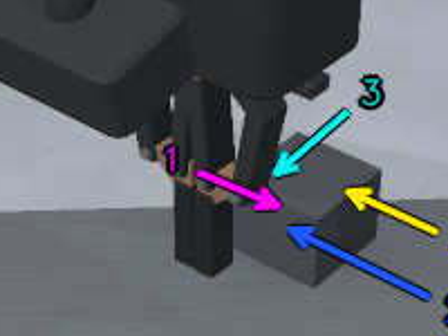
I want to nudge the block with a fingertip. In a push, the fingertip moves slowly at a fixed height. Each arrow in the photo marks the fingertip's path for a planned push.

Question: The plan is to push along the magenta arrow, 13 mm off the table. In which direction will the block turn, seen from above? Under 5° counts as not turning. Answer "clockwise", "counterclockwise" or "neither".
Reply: neither

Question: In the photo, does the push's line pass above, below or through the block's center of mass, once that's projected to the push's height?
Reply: Through it

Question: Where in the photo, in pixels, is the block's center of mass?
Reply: (305, 208)
